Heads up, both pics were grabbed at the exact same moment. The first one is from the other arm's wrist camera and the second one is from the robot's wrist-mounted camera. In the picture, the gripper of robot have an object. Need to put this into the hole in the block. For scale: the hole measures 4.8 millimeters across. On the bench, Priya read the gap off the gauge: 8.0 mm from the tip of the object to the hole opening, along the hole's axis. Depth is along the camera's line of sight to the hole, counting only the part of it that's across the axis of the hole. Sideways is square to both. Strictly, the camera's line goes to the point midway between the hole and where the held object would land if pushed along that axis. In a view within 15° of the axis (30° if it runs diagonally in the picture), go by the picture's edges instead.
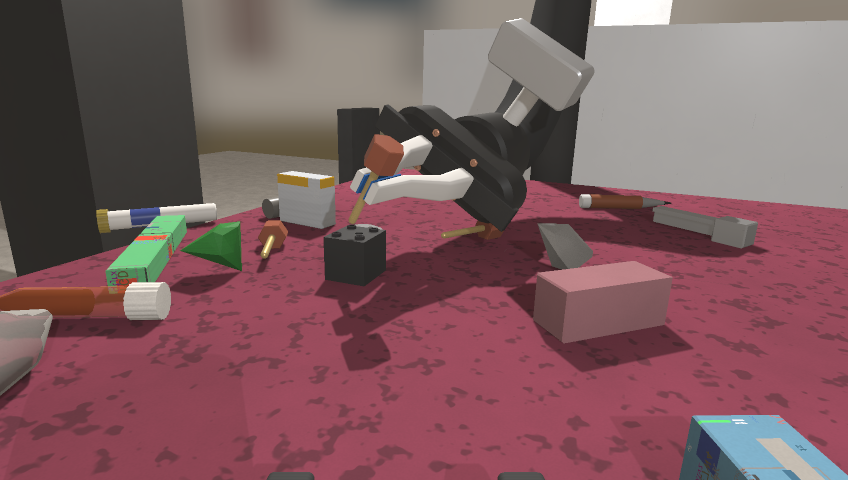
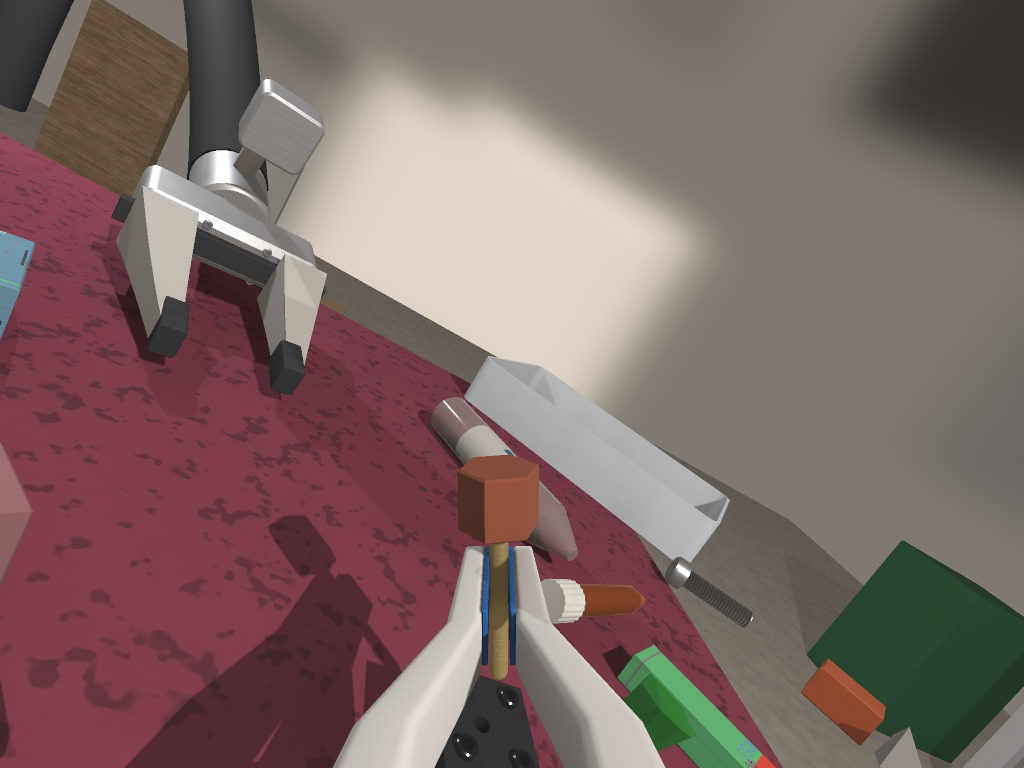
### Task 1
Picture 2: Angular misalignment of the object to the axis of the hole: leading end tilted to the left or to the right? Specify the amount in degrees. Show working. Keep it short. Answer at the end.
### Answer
Leading end at (498, 677)
50 mm back along its center line: (498, 488)
If it were straight, that would be at (609, 519)
The difference has a component of 105.1 px to the left
At about 4.36 px/mm, that's 105.1 / 4.36 = 24.1 mm
Its top leans asin(24.1 / 50) = 29° that way, so its leading end points to the right
=> 29° right
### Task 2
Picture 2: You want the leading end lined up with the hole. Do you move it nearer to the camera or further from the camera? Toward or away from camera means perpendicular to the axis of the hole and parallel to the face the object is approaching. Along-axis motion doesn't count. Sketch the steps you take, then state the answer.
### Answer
Picture 2: leading end at (498, 677), hole at (481, 723)
Picture 1: leading end at (351, 222), hole at (359, 233)
Let g be the gap along the axis, d the offset away from picture 2's camera, and s the offset to the right in picture 2
s ≈ -2.9 mm
In picture 2 it looks 10.3 mm out along the axis: 0.79 g + 0.61 d + 0.01 s = 10.3
In picture 1 it looks -4.5 mm across the axis (right is positive): -0.9 d - 0.45 s = -4.5
Solving: g = 8.1 mm, d = 6.4 mm
=> Nearer
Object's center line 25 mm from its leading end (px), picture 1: (367, 189)
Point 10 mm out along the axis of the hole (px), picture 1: (358, 217)
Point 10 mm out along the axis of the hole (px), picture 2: (503, 693)
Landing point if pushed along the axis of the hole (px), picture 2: (482, 701)
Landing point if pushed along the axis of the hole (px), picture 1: (351, 236)
